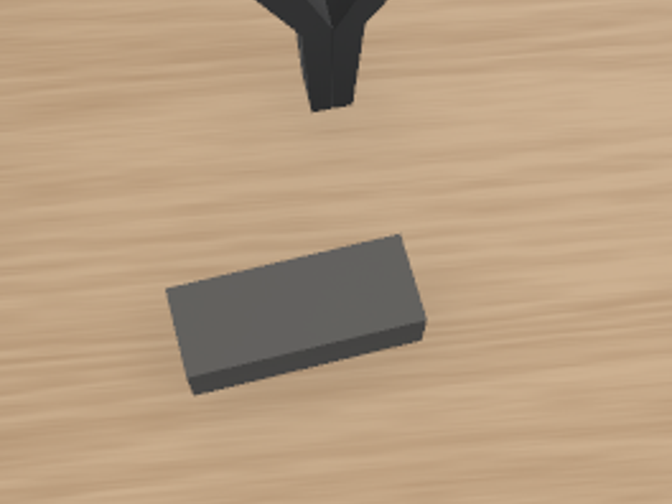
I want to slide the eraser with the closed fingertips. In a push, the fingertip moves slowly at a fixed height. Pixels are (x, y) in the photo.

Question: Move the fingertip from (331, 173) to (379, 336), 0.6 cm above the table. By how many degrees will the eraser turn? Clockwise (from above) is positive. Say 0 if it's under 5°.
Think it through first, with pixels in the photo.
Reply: In the photo, it goes mostly down.
The center of mass is at (296, 315).
The push's line passes right of the center of mass.
Pushing down, right of the center of mass, turns it clockwise.
Answer: 44
